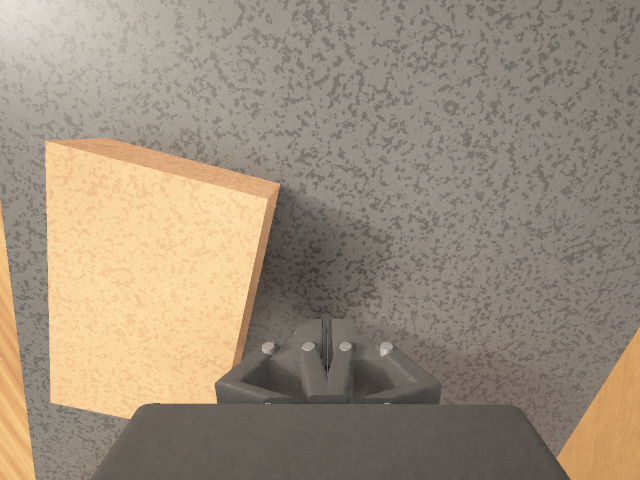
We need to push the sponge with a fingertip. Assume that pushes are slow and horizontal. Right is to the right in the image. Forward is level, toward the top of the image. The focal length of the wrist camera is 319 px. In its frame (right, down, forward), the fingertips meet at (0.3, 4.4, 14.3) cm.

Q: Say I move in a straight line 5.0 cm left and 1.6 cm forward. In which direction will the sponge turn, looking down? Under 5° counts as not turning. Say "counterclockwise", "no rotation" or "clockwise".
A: no rotation

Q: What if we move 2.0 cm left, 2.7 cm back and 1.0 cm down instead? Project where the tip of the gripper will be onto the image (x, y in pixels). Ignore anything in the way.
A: (286, 371)

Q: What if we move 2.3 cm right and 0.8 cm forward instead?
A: (379, 323)

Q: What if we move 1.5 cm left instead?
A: (293, 338)

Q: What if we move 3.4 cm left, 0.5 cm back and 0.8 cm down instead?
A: (256, 336)
